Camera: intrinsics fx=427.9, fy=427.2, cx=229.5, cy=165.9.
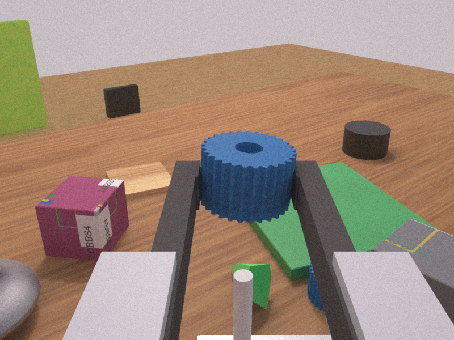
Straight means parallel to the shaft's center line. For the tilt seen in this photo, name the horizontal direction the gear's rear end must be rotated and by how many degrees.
Left, 4°
